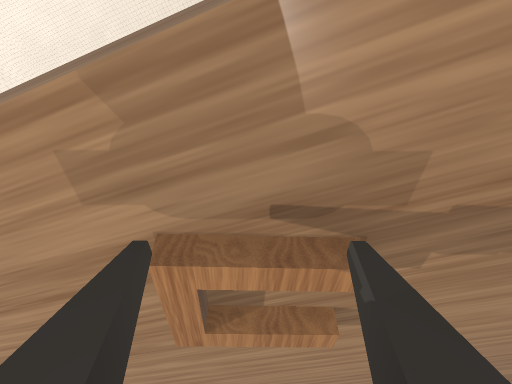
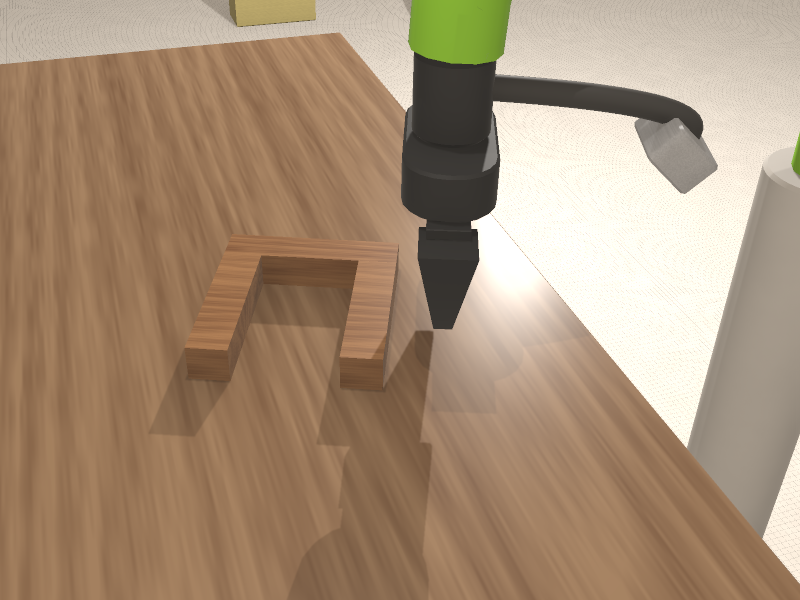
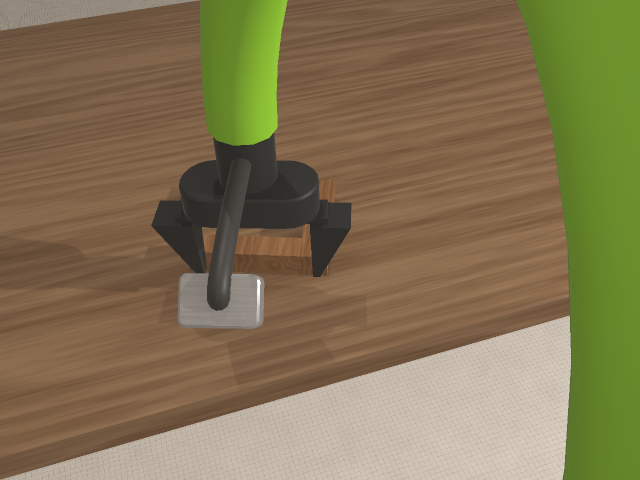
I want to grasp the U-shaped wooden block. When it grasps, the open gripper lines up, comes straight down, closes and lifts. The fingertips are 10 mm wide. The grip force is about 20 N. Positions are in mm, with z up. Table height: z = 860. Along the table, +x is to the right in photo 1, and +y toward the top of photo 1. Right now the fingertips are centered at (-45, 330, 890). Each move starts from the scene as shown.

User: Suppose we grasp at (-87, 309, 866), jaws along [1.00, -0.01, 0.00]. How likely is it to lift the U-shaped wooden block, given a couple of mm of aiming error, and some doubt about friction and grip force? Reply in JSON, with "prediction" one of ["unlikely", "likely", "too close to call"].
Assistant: {"prediction": "unlikely"}

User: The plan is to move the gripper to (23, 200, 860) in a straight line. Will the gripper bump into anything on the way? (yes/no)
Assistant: yes

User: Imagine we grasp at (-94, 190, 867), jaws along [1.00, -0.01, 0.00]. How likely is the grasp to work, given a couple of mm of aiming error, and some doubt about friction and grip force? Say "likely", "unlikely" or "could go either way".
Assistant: unlikely

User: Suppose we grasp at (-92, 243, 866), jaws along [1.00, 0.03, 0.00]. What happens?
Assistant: It's held firmly, and lifts cleanly.

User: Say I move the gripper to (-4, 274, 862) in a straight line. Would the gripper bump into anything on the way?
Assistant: Yes

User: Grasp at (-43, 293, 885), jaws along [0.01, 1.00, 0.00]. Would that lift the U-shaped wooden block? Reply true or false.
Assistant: false

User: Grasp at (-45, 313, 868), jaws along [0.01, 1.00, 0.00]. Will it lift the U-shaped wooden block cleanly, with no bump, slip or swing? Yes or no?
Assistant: Yes

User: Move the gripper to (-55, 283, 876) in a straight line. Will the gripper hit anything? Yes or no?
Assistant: Yes

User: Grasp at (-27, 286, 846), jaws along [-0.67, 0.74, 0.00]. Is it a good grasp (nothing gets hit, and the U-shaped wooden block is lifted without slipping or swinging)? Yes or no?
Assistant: No

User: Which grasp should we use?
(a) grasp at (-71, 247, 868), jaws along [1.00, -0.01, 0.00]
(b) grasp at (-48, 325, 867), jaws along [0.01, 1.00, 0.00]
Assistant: (a)
